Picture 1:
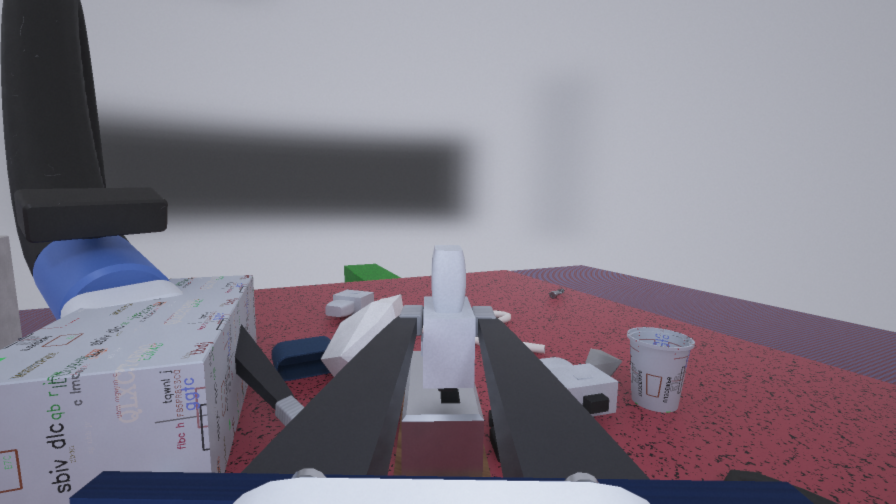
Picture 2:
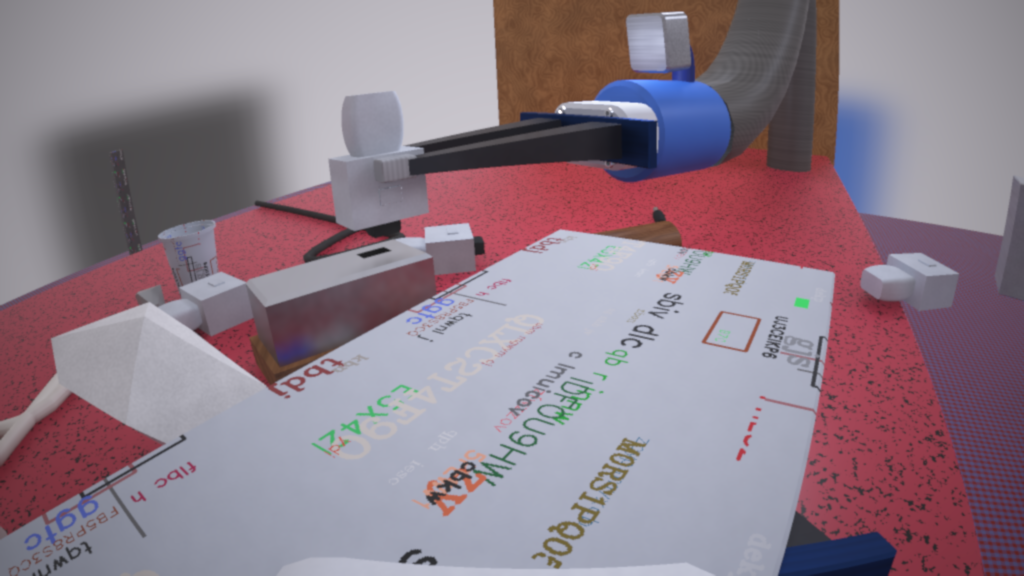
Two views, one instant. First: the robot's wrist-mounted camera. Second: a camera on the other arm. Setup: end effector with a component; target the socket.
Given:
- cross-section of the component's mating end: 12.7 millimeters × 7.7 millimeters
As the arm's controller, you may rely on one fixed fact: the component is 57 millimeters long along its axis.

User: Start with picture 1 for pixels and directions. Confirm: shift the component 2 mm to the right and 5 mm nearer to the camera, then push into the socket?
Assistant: No. That move goes the wrong way. Shift the component 2 mm to the right and 5 mm further from the camera. Then guide it straight in.

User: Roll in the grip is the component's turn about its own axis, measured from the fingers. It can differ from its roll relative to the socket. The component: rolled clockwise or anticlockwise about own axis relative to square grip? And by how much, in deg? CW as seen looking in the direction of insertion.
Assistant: anticlockwise, 3°
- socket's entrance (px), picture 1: [449, 395]
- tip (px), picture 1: [446, 384]
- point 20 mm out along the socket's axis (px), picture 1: [450, 350]
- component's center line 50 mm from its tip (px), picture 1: [447, 264]
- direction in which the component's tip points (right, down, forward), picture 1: [-0.01, 0.99, 0.14]
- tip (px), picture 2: [384, 233]
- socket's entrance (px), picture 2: [374, 252]
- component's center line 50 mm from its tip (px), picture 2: [371, 110]
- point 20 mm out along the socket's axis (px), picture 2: [367, 205]
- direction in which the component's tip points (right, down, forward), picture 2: [0.04, 0.92, 0.38]
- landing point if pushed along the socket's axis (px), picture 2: [386, 250]
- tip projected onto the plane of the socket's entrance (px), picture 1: [446, 401]
